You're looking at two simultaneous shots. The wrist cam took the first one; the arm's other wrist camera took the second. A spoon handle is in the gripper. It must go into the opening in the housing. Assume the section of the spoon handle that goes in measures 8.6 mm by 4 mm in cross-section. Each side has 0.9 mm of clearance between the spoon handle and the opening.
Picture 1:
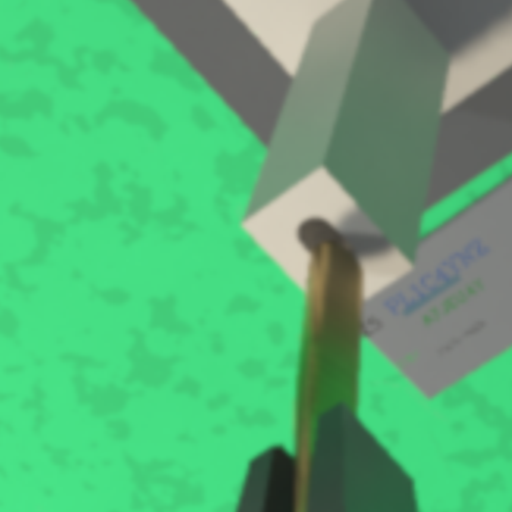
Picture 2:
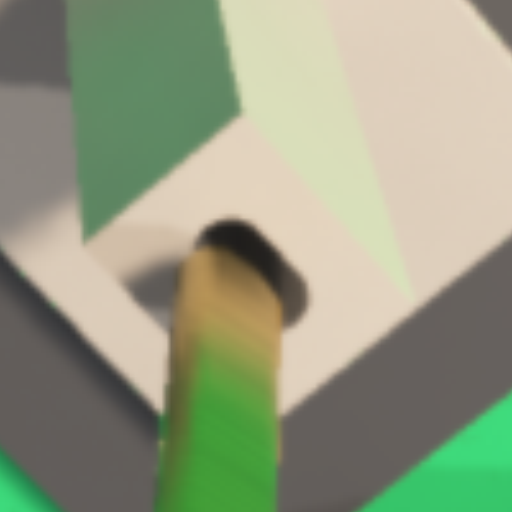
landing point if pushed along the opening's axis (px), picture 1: [338, 251]
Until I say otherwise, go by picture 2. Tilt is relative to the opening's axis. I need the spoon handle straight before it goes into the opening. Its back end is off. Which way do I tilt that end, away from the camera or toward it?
Toward the camera.
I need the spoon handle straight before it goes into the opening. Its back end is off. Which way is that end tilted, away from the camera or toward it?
Away from the camera.
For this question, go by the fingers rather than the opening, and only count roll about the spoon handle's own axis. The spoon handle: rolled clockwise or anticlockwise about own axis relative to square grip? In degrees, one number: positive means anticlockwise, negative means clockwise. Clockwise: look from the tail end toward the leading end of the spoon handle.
16
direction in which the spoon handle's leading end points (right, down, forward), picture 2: [0.00, -0.55, 0.84]
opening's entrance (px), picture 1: [327, 246]
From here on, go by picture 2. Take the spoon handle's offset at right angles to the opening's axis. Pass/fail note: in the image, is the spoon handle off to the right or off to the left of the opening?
Off to the left
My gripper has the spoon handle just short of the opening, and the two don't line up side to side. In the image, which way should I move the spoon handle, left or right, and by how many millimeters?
Right, 1 mm
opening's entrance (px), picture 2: [250, 276]
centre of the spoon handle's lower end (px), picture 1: [338, 252]
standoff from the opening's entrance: 0 mm
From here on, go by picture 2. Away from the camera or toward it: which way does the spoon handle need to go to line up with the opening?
away
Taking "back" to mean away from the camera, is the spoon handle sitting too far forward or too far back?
too far forward
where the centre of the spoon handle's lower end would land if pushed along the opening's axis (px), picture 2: [229, 267]
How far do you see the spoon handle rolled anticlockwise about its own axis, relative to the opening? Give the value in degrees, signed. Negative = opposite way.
13
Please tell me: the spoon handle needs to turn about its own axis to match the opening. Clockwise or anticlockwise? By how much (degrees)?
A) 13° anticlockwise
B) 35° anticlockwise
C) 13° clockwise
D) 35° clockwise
C
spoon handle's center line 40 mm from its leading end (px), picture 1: [326, 399]
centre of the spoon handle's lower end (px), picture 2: [230, 269]
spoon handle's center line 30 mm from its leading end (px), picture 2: [217, 477]
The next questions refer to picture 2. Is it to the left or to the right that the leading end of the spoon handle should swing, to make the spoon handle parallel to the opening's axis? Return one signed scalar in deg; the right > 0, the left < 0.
-6
